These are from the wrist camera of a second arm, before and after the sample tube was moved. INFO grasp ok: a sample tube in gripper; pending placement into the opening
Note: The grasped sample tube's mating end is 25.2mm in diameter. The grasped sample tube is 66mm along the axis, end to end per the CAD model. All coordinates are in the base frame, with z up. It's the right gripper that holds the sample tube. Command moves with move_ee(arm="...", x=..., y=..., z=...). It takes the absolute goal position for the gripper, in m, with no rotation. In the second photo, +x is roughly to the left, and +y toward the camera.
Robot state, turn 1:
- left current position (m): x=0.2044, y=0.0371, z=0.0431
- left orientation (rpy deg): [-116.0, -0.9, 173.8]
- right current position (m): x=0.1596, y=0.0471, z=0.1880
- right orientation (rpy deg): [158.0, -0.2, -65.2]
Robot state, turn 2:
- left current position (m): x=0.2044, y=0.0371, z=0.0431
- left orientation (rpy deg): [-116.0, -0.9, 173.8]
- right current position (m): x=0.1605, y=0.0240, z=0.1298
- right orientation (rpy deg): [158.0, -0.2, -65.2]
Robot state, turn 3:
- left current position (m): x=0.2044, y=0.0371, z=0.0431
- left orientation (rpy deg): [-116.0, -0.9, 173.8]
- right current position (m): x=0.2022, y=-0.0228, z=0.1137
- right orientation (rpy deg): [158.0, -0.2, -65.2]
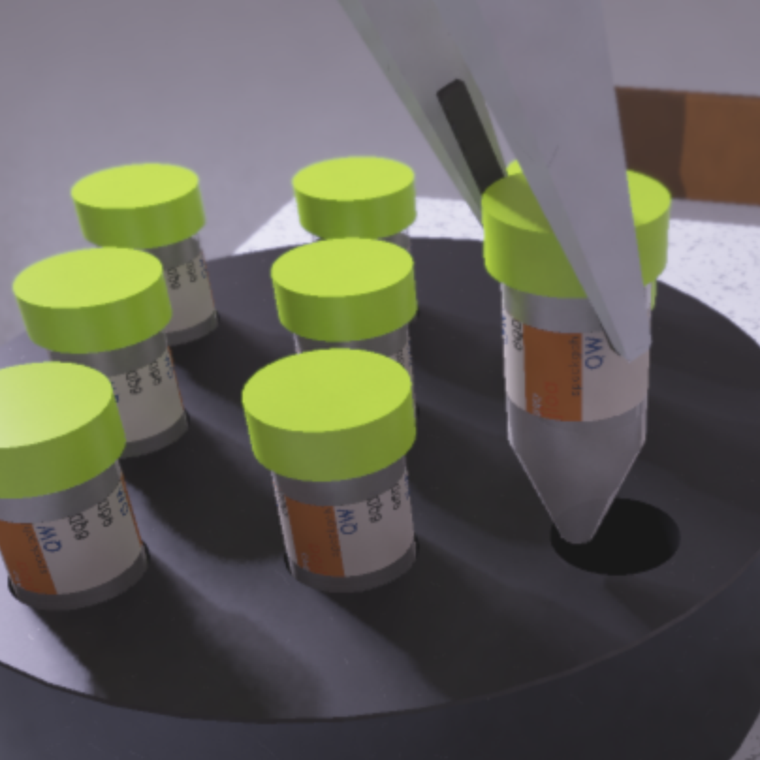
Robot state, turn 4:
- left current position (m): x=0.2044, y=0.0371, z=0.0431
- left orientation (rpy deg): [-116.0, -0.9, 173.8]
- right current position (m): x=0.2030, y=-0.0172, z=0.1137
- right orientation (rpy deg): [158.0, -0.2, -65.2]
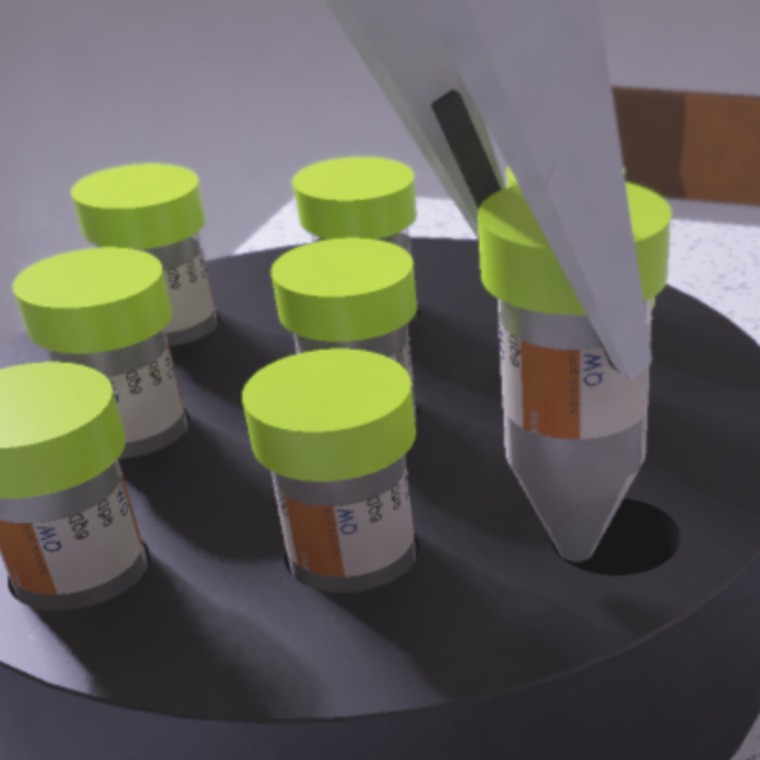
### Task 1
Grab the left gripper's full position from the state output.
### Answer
x=0.2044, y=0.0371, z=0.0431

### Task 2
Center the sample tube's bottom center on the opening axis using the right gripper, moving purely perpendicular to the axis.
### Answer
move_ee(arm="right", x=0.1936, y=-0.0311, z=0.1137)

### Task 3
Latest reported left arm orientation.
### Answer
[-116.0, -0.9, 173.8]
